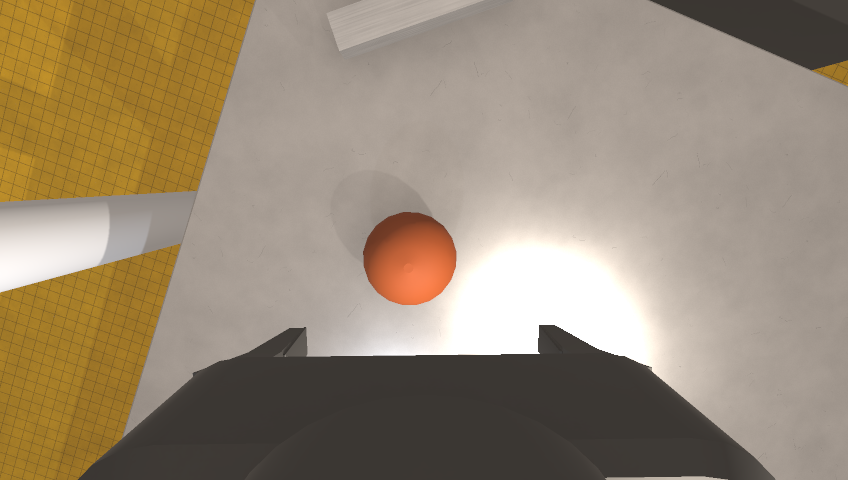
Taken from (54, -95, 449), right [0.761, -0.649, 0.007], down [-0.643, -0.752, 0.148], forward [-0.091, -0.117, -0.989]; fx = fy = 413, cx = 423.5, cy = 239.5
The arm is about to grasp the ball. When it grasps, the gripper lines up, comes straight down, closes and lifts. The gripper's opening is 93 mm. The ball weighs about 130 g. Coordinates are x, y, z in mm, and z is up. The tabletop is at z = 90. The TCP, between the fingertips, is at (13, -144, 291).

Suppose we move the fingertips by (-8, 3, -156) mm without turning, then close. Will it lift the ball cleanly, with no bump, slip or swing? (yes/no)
yes

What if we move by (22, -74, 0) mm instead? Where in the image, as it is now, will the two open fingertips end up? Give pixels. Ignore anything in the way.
(467, 435) and (688, 432)

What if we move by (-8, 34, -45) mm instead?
(272, 266) and (458, 264)

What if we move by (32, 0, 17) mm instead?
(360, 302) and (622, 299)

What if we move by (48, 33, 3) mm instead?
(337, 200) and (584, 197)

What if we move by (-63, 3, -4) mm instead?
(195, 423) and (414, 420)

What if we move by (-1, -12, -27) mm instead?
(338, 337) and (536, 334)

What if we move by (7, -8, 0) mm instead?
(333, 345) and (564, 342)

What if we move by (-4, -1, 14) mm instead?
(291, 365) and (542, 362)
